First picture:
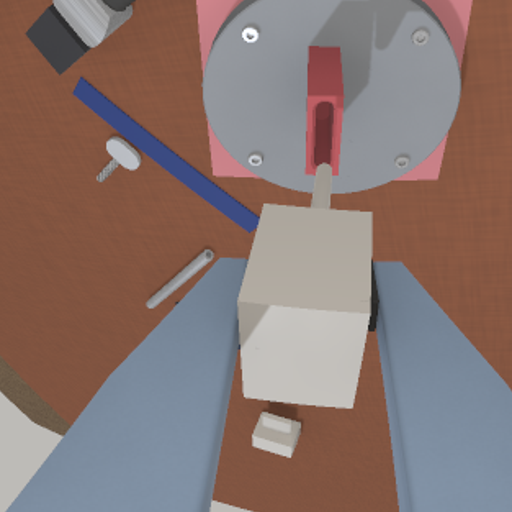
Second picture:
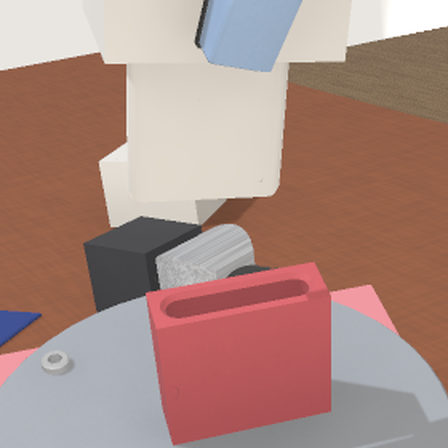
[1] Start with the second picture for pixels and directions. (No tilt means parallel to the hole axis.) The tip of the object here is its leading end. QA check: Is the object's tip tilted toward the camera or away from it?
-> The tip is tilted 6° toward the camera.
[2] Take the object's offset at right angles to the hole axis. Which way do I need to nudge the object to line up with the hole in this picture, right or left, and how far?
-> Right, 5 mm
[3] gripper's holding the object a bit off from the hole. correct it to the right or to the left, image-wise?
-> to the right
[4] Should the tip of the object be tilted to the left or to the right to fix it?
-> The tip should be tilted to the right.
